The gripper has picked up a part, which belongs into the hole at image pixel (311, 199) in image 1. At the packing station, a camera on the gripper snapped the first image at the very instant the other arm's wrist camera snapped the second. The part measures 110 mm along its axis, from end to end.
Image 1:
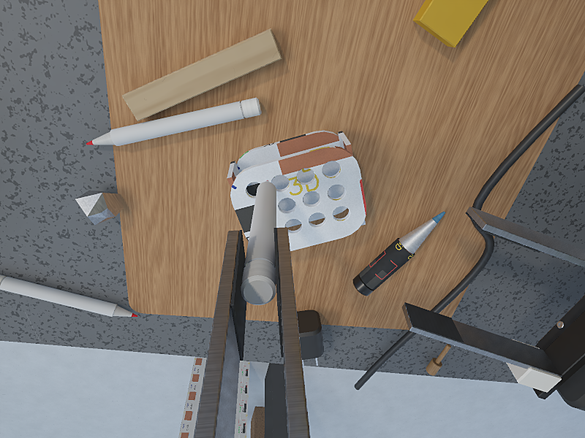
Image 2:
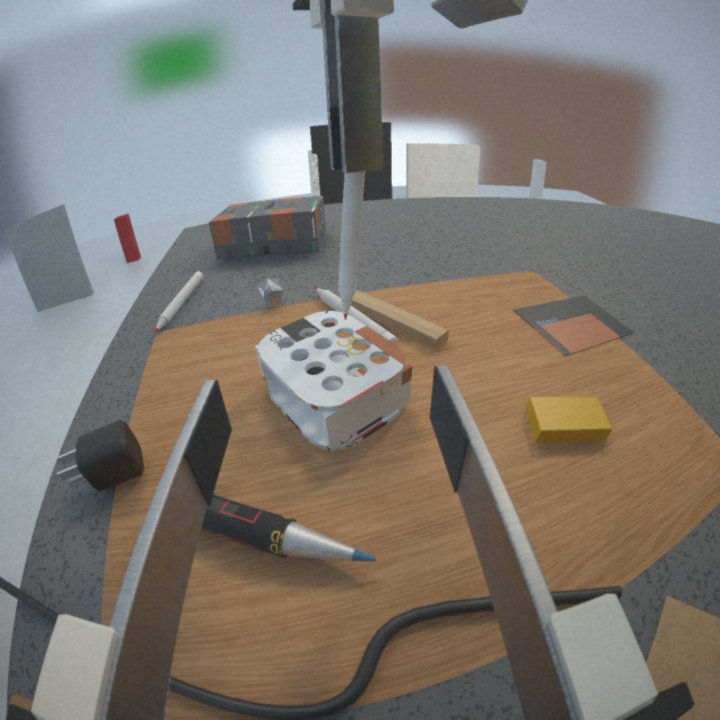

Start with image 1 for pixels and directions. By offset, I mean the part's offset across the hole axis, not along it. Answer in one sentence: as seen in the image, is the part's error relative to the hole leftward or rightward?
Its error is leftward.
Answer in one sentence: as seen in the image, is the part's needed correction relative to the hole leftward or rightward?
Its needed correction is rightward.
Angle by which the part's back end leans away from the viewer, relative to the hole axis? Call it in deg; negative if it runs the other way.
-7.7
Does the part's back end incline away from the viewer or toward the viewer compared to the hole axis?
toward
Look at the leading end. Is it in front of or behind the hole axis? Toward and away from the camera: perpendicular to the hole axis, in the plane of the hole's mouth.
in front
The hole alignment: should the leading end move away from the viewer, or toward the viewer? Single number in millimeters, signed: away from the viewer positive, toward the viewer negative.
18.4
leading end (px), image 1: (267, 180)
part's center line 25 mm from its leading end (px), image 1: (266, 195)
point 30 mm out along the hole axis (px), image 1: (318, 224)
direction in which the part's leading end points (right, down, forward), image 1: [-0.04, -0.39, 0.92]
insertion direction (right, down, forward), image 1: [-0.07, -0.51, 0.86]
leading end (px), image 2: (345, 319)
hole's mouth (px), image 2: (338, 355)
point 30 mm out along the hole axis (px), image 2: (334, 308)
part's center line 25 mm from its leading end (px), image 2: (347, 281)
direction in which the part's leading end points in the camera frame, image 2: [-0.07, 0.82, 0.56]
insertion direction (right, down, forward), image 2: [0.04, 0.78, 0.63]
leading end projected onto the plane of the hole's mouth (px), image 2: (345, 325)
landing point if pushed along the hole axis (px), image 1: (267, 178)
